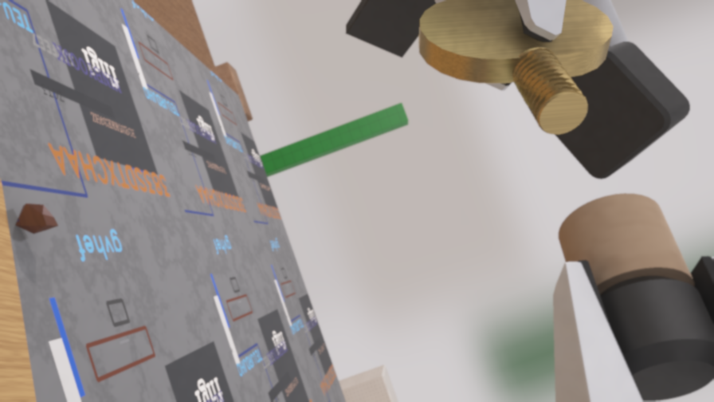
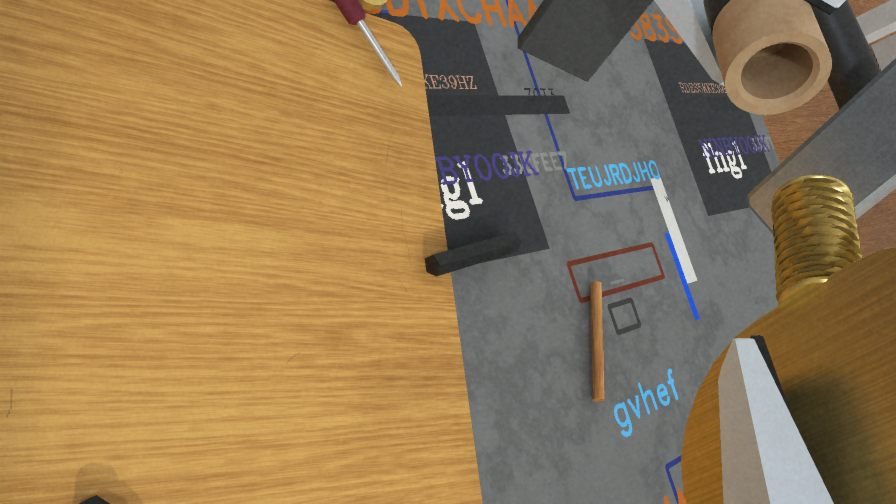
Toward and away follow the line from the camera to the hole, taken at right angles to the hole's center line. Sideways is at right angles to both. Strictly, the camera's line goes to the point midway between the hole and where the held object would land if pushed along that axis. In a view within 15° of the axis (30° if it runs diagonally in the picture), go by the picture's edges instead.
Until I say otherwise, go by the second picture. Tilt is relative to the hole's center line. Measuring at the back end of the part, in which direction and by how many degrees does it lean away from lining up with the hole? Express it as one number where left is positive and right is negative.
+8°
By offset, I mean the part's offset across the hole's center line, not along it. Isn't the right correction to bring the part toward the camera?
No
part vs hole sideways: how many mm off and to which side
0.9 mm, left
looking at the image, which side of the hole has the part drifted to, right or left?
left
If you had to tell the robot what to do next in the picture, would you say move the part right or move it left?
I'd say move it right.
